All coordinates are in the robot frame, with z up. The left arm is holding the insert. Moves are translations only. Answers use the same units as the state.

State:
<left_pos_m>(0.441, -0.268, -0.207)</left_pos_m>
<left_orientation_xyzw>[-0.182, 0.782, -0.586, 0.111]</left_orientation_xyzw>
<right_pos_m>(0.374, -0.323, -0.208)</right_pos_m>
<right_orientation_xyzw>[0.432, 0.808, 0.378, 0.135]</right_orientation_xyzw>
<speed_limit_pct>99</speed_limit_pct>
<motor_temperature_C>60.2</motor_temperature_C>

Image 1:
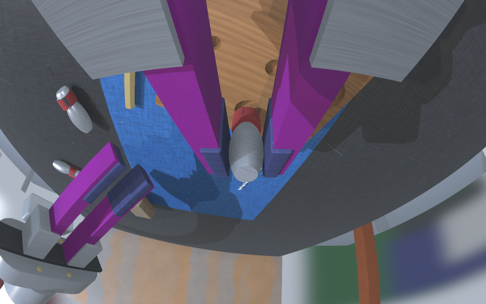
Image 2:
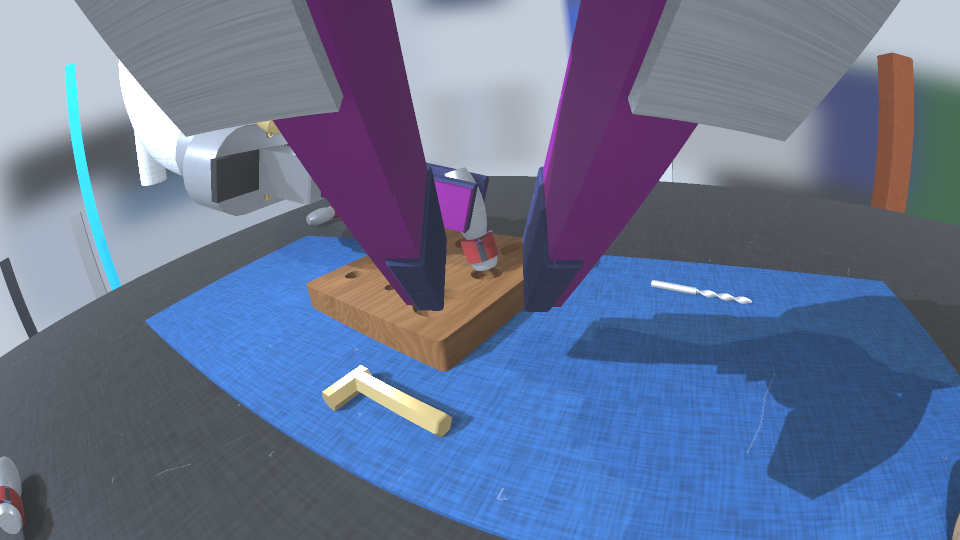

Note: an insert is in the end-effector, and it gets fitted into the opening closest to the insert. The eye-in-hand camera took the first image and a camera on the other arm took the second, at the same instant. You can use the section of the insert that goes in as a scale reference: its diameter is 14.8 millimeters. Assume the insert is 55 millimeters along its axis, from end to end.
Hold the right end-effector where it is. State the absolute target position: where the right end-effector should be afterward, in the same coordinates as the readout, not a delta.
(0.374, -0.323, -0.208)
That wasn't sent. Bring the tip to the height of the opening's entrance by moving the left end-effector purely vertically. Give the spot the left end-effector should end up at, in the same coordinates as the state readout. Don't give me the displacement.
(0.441, -0.268, -0.211)
